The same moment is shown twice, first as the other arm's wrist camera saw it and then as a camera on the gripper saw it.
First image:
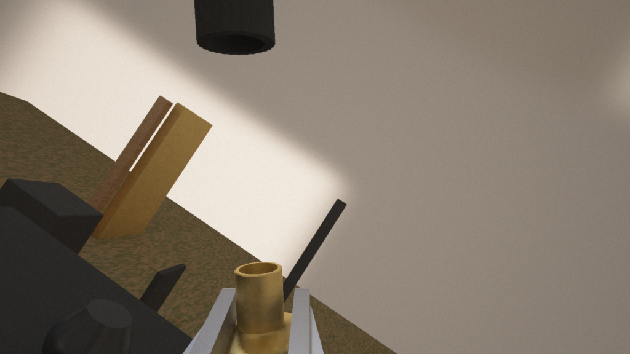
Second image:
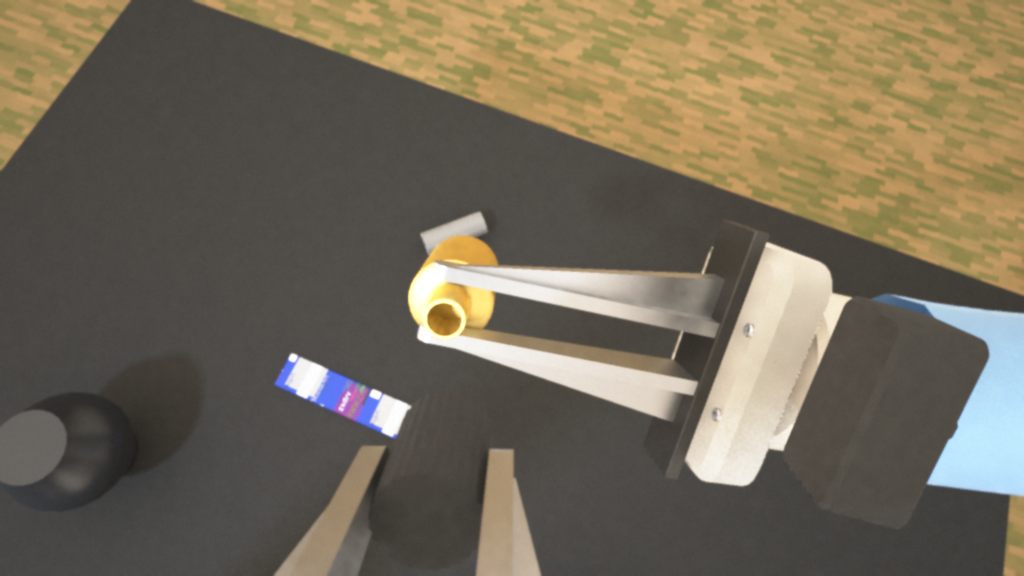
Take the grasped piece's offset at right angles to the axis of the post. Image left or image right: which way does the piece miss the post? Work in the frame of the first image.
Image left
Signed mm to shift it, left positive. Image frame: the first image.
-3.3 mm
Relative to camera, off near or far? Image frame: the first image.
Near
